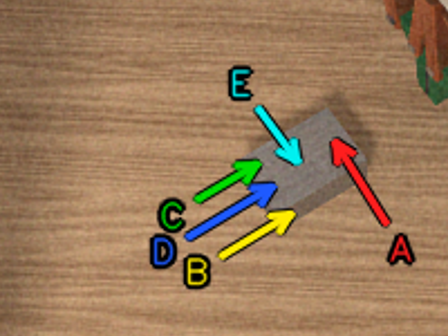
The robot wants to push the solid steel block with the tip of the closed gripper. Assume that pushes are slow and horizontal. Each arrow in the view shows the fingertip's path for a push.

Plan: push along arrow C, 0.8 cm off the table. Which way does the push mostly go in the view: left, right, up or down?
right

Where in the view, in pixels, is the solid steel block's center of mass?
(303, 168)

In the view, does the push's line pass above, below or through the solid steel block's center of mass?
Above it

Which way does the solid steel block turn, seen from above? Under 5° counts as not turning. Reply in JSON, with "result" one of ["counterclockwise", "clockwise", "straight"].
{"result": "clockwise"}
